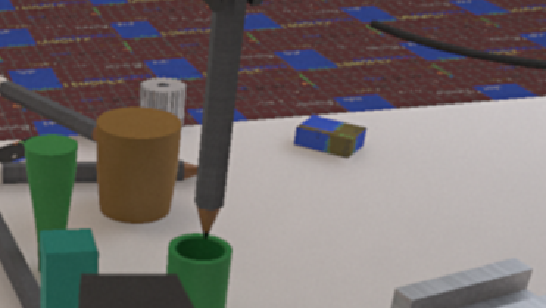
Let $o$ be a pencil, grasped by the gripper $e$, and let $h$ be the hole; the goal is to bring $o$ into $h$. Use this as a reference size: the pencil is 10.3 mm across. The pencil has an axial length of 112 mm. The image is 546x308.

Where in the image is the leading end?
(205, 238)
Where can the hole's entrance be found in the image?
(200, 248)
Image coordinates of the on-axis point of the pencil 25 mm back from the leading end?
(212, 172)
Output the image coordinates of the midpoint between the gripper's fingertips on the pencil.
(230, 1)
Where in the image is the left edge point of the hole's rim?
(175, 245)
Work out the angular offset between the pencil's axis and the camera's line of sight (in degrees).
62
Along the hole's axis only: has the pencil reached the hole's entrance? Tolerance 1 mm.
no
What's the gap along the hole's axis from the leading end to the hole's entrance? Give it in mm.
3.1 mm
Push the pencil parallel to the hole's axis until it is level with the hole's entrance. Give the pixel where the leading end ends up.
(204, 246)
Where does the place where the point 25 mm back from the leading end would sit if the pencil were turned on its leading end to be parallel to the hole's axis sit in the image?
(212, 171)
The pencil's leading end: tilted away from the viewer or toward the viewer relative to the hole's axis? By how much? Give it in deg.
0°
